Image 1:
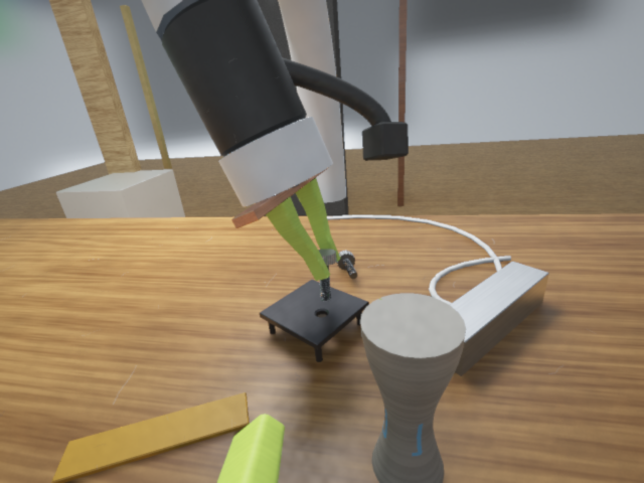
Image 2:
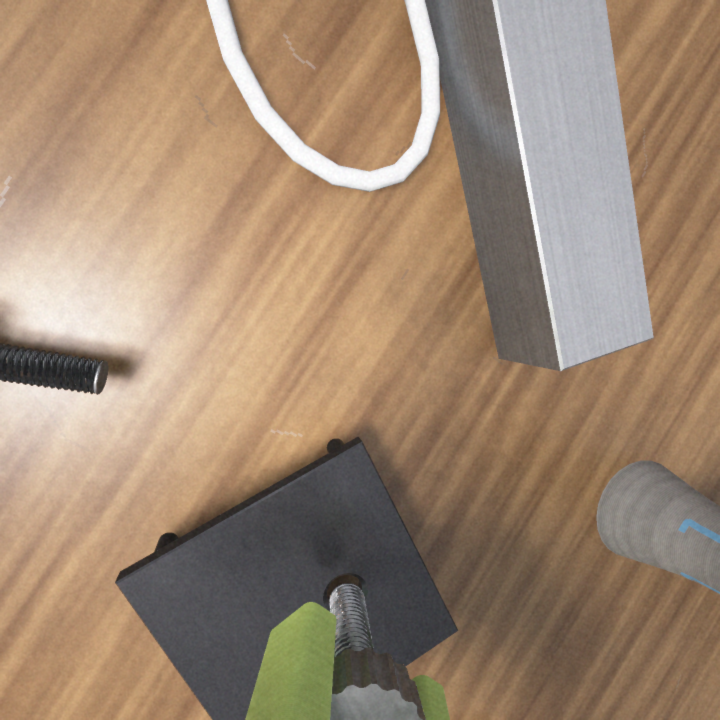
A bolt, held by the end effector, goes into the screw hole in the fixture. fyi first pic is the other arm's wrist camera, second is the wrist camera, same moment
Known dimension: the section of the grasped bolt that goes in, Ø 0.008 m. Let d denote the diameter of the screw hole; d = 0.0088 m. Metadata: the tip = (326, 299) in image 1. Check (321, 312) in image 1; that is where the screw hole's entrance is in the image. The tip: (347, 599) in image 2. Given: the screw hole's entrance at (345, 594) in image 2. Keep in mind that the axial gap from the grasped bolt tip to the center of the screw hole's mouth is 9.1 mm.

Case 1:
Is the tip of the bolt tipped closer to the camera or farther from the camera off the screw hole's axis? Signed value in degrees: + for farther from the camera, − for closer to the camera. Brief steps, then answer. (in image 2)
If it were straight, the bolt would be seen about 37° from end-on
It's seen about 31° from end-on
Its rear end leans 37 - 31 = 6° closer to the camera, so its tip points farther from the camera
=> 6

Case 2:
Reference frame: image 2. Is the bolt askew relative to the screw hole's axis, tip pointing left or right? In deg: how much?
right, 8 degrees

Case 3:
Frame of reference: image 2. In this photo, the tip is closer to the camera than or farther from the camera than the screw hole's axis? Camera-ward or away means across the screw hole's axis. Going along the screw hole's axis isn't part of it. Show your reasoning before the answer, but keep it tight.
Image 2: tip at (347, 599), screw hole at (345, 594)
Image 1: tip at (326, 299), screw hole at (321, 312)
Let g be the gap along the axis, d the offset away from image 2's camera, and s the offset to the right in image 2
s ≈ -0.1 mm
In image 2 it looks 1.0 mm out along the axis: 0.59 g + 0.8 d = 1.0
In image 1 it looks 9.2 mm out along the axis: 0.81 g - 0.35 d - 0.48 s = 9.2
Solving: g = 9.0 mm, d = -5.4 mm
=> closer
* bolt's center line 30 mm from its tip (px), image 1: (323, 260)
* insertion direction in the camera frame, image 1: [0.08, 0.91, 0.41]
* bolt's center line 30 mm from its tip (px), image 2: (358, 714)
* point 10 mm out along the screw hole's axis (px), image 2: (355, 623)
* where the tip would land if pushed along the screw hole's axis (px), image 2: (338, 575)
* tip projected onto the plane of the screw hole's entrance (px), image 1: (327, 309)

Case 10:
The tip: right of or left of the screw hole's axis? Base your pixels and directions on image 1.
right
